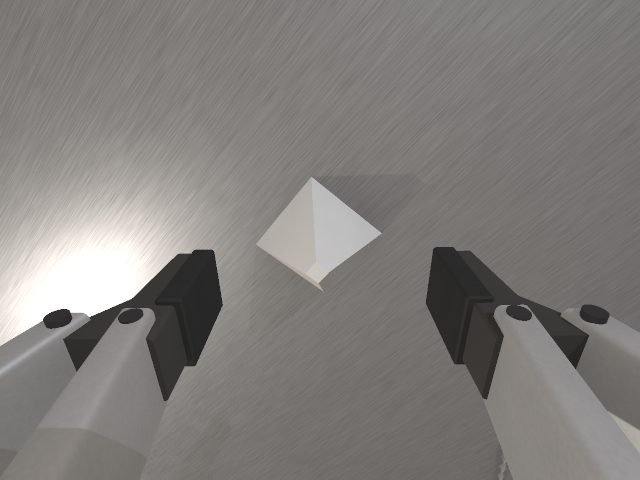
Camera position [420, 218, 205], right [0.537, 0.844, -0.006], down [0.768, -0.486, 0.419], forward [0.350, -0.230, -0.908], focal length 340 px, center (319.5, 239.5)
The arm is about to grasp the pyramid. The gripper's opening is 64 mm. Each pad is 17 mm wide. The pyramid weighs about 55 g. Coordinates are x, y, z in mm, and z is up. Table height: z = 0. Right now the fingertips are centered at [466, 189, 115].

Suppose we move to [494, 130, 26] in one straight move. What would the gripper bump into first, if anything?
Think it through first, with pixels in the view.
Path of the gripper's tip: [323, 277] to [265, 279]
Height above the table: 115 mm to 26 mm
After 90 mm, a finger hits the pyramid at [330, 270].
Answer: The pyramid

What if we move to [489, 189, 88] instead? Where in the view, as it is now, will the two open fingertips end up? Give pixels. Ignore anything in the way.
[274, 285] and [434, 283]

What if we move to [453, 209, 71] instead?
[266, 174] and [428, 172]

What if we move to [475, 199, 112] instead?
[265, 280] and [468, 278]

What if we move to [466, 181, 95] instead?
[216, 260] and [391, 258]
